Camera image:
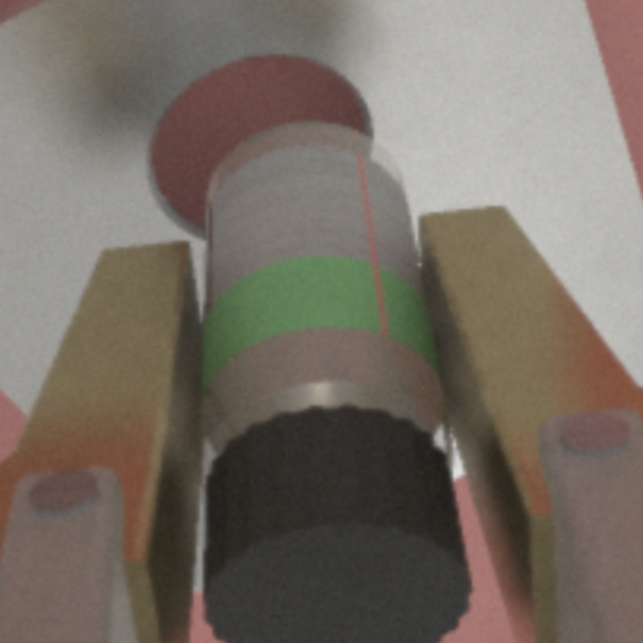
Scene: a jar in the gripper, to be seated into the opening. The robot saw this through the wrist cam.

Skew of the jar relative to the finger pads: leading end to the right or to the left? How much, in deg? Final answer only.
1° right
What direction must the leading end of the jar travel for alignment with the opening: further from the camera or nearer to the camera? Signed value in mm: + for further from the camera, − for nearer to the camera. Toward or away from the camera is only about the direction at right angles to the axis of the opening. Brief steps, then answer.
Leading end at [305, 192], opening at [262, 155]
Gap along the axis ≈ 3.6 mm
Pushed straight in, it lands at [298, 175]
Its miss has a component of 31.9 px further from the camera
Scale that way ≈ 6.45 px/mm
Offset = 31.9 / 6.45 = 4.9 mm
Answer: -4.9
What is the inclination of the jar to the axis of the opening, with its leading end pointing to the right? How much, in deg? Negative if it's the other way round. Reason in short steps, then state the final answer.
Leading end at [305, 192]
50 mm back along its center line: [333, 551]
If it were straight, that would be at [446, 527]
The difference has a component of 113.8 px to the left
At about 11.44 px/mm, that's 113.8 / 11.44 = 9.9 mm
Its rear end leans asin(9.9 / 50) = 11° that way, so its leading end points to the right
Answer: 11
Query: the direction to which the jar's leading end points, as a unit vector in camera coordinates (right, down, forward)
[-0.05, -0.62, 0.79]
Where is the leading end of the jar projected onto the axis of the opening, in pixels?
[269, 172]
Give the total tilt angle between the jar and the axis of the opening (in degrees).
12
